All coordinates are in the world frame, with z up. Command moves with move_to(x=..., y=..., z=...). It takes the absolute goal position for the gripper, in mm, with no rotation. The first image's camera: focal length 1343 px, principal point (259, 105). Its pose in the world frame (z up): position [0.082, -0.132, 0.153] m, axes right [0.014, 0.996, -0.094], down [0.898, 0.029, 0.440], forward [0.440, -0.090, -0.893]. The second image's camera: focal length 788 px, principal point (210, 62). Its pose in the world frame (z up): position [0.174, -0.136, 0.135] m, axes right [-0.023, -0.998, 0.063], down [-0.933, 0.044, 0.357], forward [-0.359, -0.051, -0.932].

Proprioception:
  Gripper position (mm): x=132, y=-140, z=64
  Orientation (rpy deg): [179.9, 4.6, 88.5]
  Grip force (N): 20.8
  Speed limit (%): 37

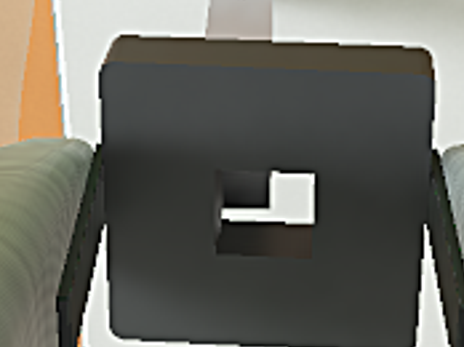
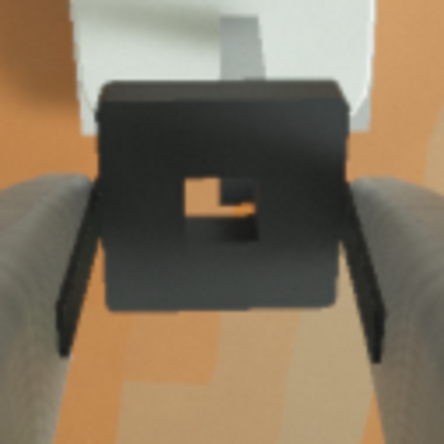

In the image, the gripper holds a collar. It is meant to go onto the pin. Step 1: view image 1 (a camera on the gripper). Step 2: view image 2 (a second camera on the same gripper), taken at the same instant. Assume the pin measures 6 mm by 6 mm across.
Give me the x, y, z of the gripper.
x=132, y=-140, z=64

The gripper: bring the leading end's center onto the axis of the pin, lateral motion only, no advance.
move_to(x=132, y=-143, z=64)
